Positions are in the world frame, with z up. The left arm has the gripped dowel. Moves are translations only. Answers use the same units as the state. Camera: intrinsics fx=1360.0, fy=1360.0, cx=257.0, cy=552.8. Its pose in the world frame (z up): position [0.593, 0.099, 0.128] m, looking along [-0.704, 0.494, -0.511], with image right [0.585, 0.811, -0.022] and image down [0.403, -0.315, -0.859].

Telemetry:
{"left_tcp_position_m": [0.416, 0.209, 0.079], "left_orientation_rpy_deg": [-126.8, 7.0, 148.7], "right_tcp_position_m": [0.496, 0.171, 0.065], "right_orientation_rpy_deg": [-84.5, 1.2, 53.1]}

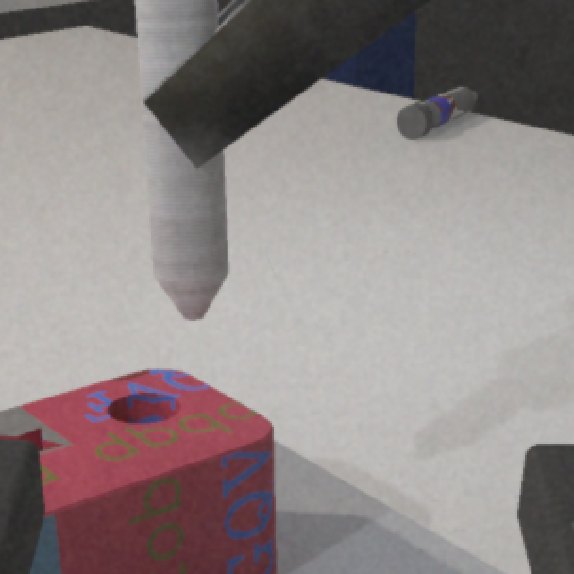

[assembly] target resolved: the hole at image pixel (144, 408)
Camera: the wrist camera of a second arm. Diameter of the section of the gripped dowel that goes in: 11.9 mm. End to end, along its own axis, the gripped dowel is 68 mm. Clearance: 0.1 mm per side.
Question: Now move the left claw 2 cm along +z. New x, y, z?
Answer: [0.416, 0.209, 0.099]
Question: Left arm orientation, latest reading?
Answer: [-126.8, 7.0, 148.7]
